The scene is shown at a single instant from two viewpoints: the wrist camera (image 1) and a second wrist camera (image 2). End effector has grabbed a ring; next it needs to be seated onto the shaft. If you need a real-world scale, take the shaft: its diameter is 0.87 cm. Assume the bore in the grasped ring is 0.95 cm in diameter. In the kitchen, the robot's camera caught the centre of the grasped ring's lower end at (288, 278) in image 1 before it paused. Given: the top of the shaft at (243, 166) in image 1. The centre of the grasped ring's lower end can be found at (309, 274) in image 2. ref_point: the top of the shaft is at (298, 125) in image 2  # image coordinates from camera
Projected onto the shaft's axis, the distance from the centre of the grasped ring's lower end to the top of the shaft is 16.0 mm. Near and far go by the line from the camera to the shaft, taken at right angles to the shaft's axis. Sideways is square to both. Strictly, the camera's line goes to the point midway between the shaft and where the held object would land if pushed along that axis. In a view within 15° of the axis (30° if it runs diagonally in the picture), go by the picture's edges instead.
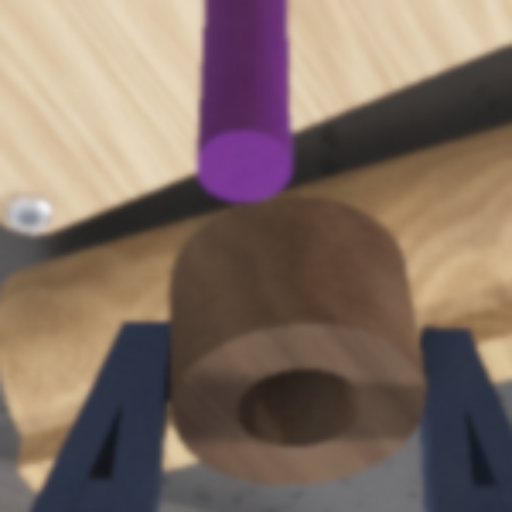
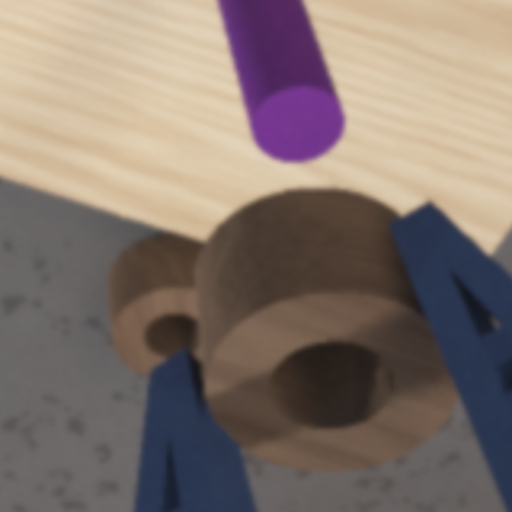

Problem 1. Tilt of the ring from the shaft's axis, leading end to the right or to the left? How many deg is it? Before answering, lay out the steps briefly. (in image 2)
Leading end at (309, 274)
10 mm back along its center line: (325, 357)
If it were straight, that would be at (332, 356)
The difference has a component of 7.3 px to the left
At about 12.9 px/mm, that's 7.3 / 12.9 = 0.6 mm
Its tail end leans asin(0.6 / 10) = 3° that way, so its leading end points to the right
Final answer: right, 3°
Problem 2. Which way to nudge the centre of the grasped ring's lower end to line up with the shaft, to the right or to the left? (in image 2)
right
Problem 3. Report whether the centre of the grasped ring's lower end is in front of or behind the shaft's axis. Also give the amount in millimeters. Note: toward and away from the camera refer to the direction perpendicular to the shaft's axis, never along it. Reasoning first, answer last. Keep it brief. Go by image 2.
Image 2: leading end at (309, 274), shaft at (298, 125)
Image 1: leading end at (288, 278), shaft at (243, 166)
Let g be the gap along the axis, d the offset away from image 2's camera, and s the offset to the right in image 2
s ≈ -2.7 mm
In image 2 it looks 12.3 mm out along the axis: 0.59 g + 0.81 d + 0.01 s = 12.3
In image 1 it looks 9.0 mm out along the axis: 0.67 g - 0.69 d - 0.26 s = 9.0
Solving: g = 16.0 mm, d = 3.5 mm
Final answer: behind, 3.5 mm
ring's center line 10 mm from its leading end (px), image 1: (297, 376)
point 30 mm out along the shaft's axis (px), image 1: (240, 436)
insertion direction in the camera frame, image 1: [-0.04, -0.63, 0.78]
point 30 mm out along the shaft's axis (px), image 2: (368, 351)
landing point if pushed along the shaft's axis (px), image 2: (278, 162)
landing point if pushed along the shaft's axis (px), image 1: (286, 147)
